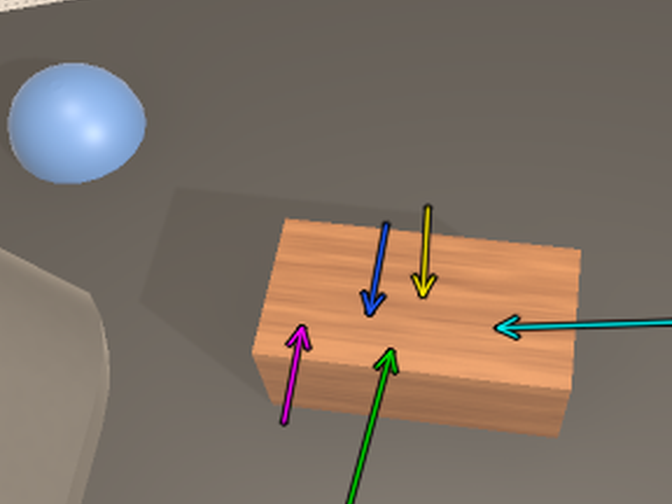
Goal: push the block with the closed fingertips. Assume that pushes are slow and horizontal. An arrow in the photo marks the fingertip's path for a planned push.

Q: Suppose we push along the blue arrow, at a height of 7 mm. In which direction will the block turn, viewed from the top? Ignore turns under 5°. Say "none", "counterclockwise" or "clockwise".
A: counterclockwise
